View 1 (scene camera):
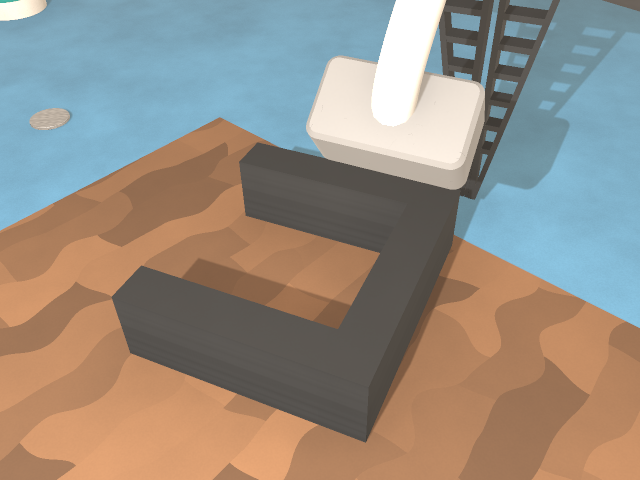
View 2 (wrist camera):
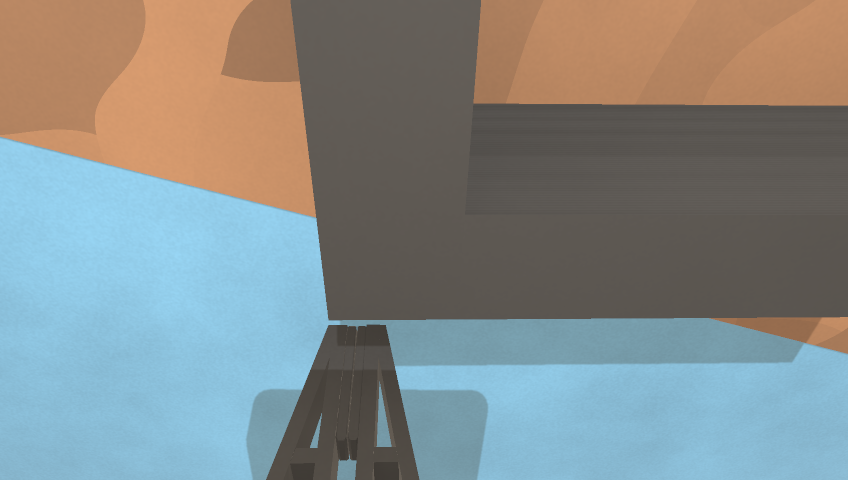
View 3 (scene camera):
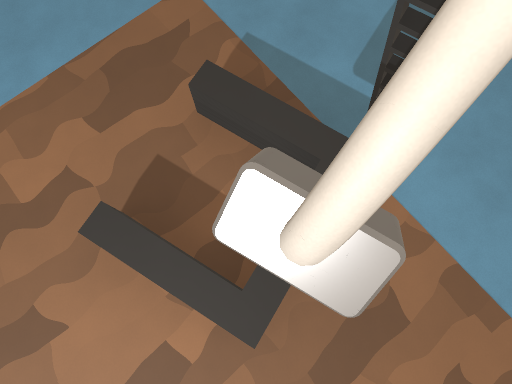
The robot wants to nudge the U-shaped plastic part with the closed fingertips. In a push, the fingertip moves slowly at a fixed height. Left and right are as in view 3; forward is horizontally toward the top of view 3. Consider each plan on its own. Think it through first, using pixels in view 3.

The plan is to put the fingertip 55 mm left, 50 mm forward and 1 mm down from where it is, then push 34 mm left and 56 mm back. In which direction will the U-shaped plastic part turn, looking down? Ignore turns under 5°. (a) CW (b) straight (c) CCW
Center of mass: [247, 207]
Path: [285, 57] to [232, 135]
Looking along the push, its line passes 33 mm right of the center of mass.
Pushing on the right turns it counterclockwise.
Answer: c

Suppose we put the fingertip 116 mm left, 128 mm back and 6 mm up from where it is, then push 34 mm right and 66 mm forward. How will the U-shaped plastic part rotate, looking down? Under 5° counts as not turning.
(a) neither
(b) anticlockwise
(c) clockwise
Center of mass: [247, 207]
Path: [176, 347] to [242, 222]
Looking along the push, its line passes 2 mm right of the center of mass.
That leaves almost no lever to turn it.
Answer: a

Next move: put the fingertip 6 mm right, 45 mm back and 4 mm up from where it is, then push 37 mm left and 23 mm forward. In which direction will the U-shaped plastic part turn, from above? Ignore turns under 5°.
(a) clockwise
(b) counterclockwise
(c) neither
Center of mass: [247, 207]
Path: [392, 193] to [328, 157]
Looking along the push, its line passes 52 mm right of the center of mass.
Pushing on the right turns it counterclockwise.
Answer: b

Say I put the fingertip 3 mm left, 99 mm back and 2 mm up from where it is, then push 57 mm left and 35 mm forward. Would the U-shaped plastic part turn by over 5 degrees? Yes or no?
Center of mass: [247, 207]
Path: [385, 289] to [281, 226]
Looking along the push, its line passes 1 mm right of the center of mass.
That leaves almost no lever to turn it.
Answer: No

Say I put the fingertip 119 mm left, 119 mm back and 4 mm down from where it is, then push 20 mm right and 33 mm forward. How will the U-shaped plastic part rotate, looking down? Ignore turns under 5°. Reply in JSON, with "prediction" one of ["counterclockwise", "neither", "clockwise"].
Center of mass: [247, 207]
Path: [175, 326] to [213, 266]
Looking along the push, its line passes 1 mm right of the center of mass.
That leaves almost no lever to turn it.
Answer: {"prediction": "neither"}
